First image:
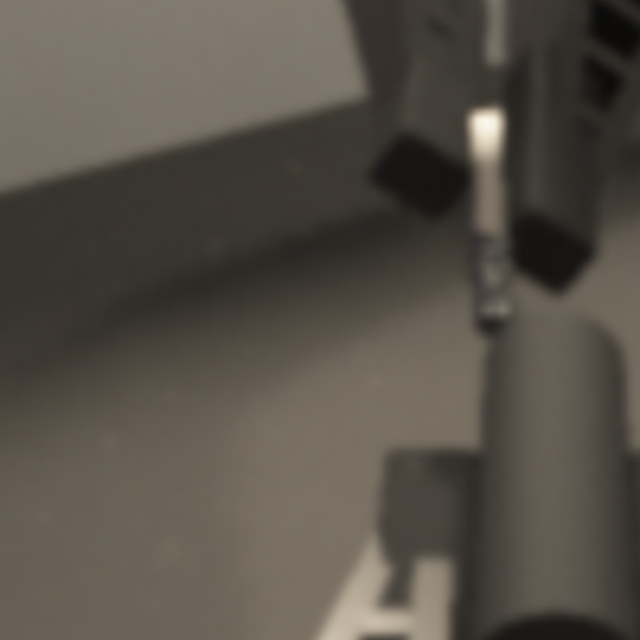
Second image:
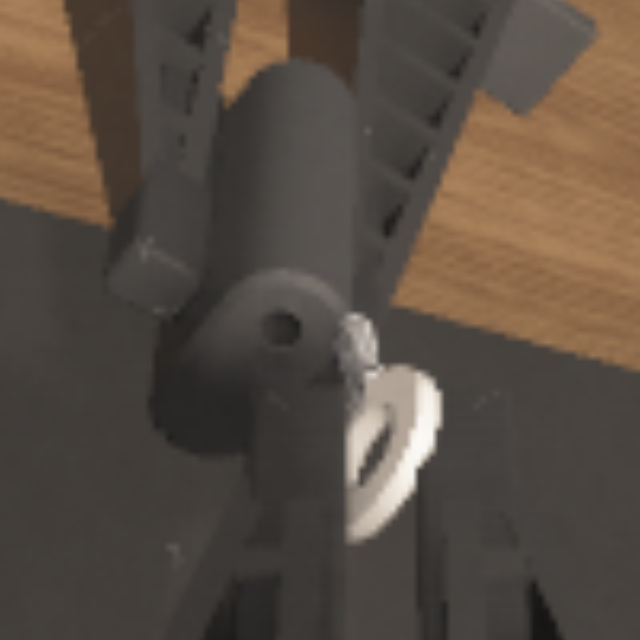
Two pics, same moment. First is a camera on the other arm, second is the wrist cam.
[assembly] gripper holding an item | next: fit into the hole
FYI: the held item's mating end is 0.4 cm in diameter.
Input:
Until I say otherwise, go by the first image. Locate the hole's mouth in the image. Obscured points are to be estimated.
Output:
(558, 364)
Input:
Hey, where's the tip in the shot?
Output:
(494, 325)
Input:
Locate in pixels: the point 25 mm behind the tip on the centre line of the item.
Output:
(486, 175)
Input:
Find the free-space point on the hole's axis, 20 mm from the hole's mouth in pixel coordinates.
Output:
(557, 258)
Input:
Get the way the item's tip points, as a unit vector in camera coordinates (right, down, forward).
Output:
[0.04, 0.62, -0.79]
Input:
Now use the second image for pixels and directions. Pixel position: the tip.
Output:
(353, 332)
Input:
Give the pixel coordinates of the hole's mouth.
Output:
(279, 329)
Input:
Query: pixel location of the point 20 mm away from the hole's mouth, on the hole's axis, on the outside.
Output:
(272, 455)
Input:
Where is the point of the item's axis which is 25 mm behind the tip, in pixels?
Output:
(380, 480)
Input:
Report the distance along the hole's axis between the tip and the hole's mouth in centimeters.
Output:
0.0 cm
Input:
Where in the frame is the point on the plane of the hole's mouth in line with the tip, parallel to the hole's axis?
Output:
(353, 330)
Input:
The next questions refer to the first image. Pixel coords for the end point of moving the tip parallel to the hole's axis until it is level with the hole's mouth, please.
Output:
(494, 327)
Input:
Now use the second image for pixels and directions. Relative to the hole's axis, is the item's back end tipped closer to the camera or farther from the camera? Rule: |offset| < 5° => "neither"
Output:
neither
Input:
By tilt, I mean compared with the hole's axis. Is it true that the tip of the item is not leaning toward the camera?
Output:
Yes
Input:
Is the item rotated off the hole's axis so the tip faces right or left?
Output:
left
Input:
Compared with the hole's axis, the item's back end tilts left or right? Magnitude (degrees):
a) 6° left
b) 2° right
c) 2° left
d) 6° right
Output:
d
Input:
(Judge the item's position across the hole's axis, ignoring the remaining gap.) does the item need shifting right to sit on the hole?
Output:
no
